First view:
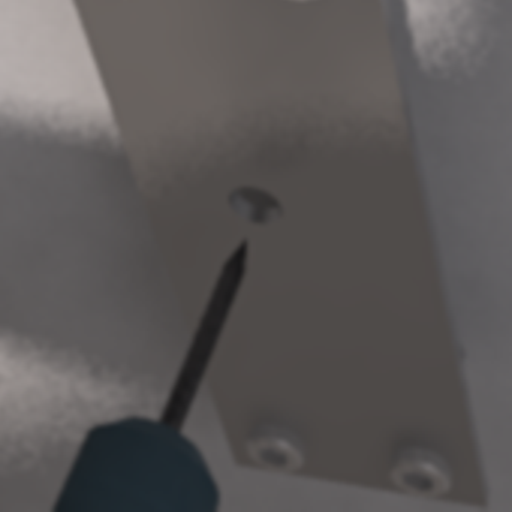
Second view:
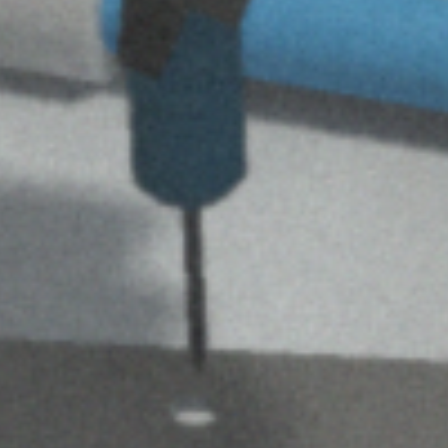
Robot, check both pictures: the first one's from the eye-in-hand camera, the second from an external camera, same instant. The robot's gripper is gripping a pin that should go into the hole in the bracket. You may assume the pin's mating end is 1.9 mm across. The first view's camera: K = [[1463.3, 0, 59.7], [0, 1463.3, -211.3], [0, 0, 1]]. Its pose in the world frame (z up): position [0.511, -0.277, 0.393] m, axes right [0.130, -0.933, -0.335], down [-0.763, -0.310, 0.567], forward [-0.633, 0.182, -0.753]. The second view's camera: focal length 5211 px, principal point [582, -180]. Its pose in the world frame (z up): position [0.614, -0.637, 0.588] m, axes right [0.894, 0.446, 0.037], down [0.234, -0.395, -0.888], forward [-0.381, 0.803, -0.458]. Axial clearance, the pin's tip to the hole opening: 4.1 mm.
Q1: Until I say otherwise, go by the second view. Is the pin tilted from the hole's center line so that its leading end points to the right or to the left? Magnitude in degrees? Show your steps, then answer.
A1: Leading end at [199, 374]
30 mm back along its center line: [185, 80]
If it were straight, that would be at [200, 98]
The difference has a component of 16.0 px to the left
At about 10.97 px/mm, that's 16.0 / 10.97 = 1.5 mm
Its rear end leans asin(1.5 / 30) = 3° that way, so its leading end points to the right
Answer: 3° right
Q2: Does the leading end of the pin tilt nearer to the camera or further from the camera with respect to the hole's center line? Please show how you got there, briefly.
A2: If it were straight, the pin would be seen about 57° from end-on
It's seen about 64° from end-on
Its rear end leans 64 - 57 = 7° further from the camera, so its leading end points nearer to the camera
Answer: Nearer
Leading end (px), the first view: [245, 240]
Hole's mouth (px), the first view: [255, 205]
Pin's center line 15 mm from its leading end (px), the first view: [179, 402]
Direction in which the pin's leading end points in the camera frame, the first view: [0.42, -0.62, 0.66]
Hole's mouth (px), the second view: [195, 409]
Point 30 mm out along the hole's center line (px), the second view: [196, 135]
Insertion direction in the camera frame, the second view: [-0.04, 0.89, 0.46]
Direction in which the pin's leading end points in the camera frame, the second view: [0.02, 0.94, 0.35]
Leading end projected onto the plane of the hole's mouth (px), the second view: [199, 411]
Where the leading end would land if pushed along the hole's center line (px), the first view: [257, 202]
